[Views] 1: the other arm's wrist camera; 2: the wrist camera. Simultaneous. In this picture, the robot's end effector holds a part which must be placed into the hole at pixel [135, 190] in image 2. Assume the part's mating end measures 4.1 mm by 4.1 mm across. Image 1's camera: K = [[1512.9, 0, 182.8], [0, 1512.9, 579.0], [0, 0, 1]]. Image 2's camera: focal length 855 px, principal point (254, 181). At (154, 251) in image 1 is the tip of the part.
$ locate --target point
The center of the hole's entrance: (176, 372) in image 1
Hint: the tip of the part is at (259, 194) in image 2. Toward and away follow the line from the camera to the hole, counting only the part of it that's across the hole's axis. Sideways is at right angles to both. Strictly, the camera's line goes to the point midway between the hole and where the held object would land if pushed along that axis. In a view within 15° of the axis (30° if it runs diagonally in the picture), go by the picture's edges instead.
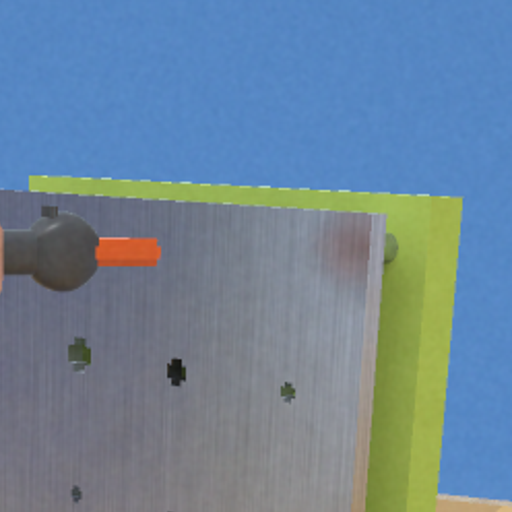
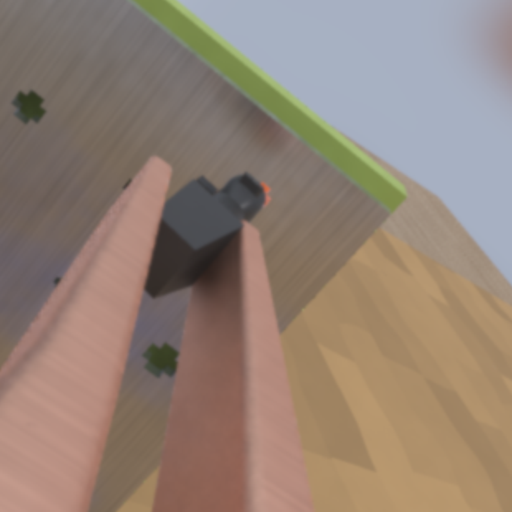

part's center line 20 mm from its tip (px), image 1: (36, 252)
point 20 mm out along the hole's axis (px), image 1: (88, 379)
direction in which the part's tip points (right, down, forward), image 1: [0.86, -0.11, 0.49]
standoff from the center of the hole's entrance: 2.2 cm
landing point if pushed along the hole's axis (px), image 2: (269, 162)
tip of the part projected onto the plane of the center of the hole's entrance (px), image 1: (251, 251)

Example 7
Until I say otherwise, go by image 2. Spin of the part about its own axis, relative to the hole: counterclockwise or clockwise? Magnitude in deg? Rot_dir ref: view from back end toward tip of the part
0°

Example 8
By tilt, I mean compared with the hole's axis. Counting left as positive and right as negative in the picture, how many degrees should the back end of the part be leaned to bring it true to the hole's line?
-13°

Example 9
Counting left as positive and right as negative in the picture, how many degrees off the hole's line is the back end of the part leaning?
13°

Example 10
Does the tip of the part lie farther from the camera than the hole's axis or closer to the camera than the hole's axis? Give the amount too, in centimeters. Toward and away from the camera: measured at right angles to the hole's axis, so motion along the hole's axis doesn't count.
closer, 1.9 cm

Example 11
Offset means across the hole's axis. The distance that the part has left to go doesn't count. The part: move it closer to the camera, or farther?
Farther

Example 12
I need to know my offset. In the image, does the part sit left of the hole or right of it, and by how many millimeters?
Right of it, 20 mm

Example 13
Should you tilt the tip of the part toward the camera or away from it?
toward
